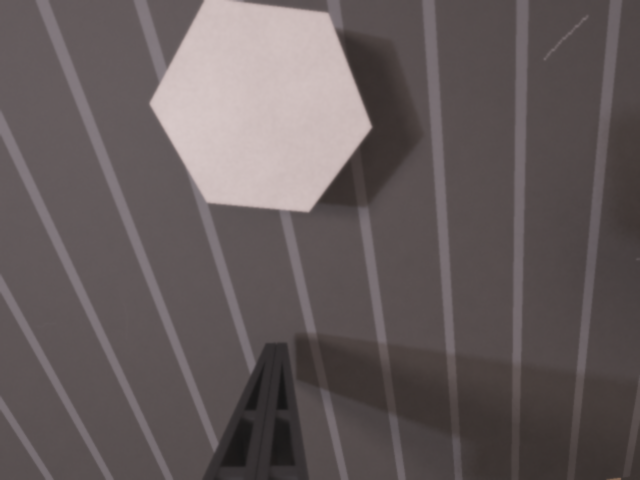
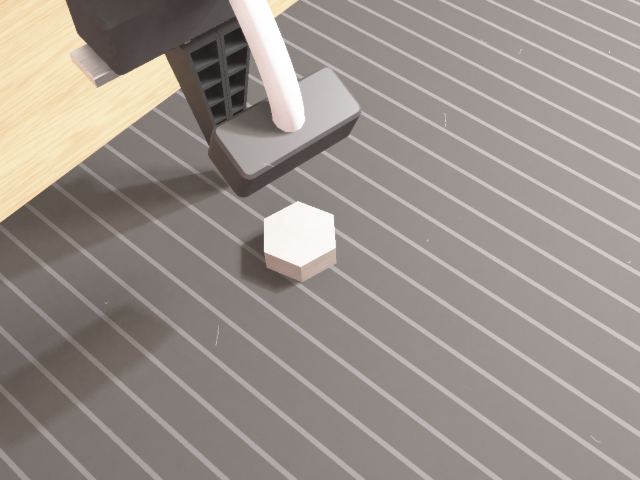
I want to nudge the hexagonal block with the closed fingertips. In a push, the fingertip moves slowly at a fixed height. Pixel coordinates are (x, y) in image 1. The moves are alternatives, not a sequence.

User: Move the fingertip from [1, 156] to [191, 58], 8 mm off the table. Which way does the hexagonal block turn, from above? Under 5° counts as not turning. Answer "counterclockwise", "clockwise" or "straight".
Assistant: clockwise

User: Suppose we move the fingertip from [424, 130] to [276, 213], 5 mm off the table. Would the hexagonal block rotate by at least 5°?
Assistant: Yes.

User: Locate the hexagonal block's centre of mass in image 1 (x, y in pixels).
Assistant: [266, 113]

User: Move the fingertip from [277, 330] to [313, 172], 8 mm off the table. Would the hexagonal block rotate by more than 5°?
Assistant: Yes

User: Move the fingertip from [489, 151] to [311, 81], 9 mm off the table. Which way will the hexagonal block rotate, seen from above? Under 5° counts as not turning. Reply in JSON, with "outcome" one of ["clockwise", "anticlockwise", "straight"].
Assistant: {"outcome": "anticlockwise"}

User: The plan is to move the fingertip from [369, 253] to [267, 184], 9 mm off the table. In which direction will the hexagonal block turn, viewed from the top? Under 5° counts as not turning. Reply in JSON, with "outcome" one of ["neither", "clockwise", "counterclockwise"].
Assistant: {"outcome": "clockwise"}
